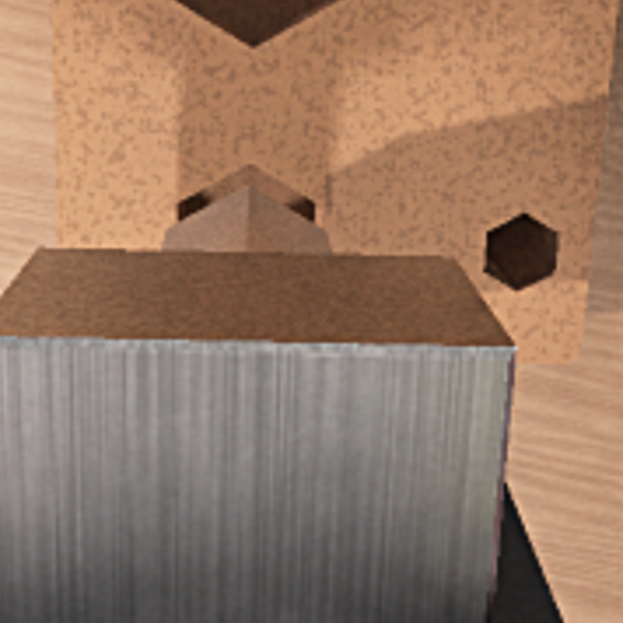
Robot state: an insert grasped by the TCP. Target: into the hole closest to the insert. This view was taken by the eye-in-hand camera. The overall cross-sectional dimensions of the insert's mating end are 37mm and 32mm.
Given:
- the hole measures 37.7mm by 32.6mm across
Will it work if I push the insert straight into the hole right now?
Yes. It's lined up and straight, so guide it straight in.
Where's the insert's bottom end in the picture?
(246, 273)
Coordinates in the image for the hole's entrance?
(248, 246)
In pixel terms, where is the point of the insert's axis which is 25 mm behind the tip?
(245, 312)
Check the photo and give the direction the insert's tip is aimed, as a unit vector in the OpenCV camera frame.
[-0.01, -0.26, 0.97]
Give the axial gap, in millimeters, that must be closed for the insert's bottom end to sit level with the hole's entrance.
Unclear when looking along the axis: roughly 13 to 37 mm. A side view would help.
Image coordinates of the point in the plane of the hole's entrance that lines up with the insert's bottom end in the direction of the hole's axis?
(247, 245)
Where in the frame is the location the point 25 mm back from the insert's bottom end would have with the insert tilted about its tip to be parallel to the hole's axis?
(244, 311)
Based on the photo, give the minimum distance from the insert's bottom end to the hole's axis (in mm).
0.3
